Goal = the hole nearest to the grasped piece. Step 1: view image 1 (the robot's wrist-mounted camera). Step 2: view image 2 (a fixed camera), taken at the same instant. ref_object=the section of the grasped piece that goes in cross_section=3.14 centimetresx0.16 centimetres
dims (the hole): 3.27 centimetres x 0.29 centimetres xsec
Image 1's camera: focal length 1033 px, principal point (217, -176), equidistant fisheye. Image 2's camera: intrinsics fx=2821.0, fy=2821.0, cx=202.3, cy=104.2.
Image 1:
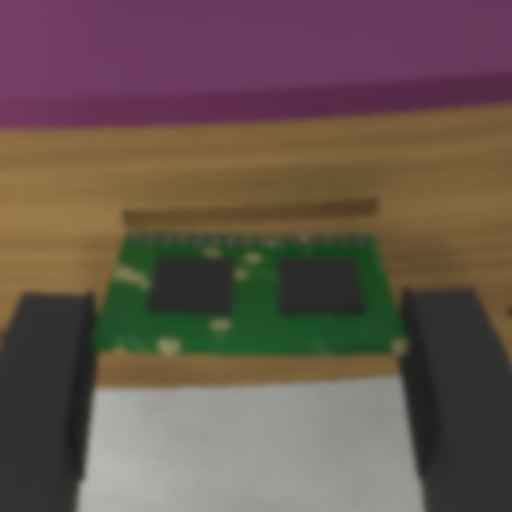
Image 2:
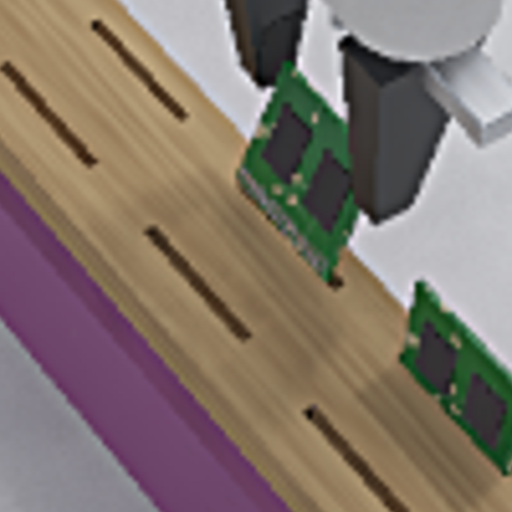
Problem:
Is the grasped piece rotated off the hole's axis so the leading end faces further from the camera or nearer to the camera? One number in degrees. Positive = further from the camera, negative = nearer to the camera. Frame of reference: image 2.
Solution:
-14
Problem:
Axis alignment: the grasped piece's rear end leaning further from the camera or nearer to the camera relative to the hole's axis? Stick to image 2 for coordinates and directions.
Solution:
Further
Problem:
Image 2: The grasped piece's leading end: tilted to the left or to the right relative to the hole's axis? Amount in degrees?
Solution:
Left, 13°
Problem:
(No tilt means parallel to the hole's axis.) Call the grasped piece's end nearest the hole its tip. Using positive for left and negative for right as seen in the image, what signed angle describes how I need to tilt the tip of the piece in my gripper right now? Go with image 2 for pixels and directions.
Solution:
-13°
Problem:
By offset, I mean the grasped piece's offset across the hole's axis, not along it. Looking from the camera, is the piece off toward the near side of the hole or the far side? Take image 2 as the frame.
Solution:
Near side
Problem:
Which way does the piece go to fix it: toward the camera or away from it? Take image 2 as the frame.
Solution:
Away from the camera, 1.3 mm.
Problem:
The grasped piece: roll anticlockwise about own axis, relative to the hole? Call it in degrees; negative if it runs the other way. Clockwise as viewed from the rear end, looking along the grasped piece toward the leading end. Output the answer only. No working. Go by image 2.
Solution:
-3
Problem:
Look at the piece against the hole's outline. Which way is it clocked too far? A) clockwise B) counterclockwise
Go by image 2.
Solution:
A
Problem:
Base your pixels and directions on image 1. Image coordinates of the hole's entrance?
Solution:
(250, 214)
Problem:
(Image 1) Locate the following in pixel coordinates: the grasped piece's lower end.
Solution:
(250, 239)
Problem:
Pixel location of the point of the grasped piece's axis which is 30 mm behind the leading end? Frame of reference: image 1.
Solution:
(248, 349)
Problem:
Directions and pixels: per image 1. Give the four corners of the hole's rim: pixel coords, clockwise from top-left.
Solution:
(121, 210), (379, 197), (378, 215), (124, 227)
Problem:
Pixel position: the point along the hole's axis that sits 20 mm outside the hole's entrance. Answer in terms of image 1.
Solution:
(254, 324)
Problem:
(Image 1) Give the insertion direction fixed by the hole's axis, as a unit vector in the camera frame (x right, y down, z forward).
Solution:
[0.01, -0.31, 0.95]
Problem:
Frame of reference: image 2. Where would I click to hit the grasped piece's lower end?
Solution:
(281, 228)
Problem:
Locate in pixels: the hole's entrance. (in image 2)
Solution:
(289, 233)
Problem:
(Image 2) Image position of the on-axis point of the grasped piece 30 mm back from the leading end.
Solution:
(333, 112)
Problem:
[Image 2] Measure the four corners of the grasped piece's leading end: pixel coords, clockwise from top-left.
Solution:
(234, 177), (240, 176), (329, 281), (323, 282)
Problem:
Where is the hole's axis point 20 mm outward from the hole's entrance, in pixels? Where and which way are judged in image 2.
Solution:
(298, 168)
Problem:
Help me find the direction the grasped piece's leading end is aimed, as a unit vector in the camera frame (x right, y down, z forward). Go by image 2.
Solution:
[-0.32, 0.76, 0.57]
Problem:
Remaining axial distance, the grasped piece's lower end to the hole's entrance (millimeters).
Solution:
2.6 mm
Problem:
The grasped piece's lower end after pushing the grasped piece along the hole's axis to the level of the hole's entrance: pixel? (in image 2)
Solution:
(280, 236)
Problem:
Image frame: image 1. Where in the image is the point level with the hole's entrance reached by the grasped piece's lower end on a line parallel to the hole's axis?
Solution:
(249, 226)
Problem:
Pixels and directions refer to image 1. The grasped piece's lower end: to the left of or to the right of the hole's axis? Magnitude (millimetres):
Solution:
Left, 0.2 mm
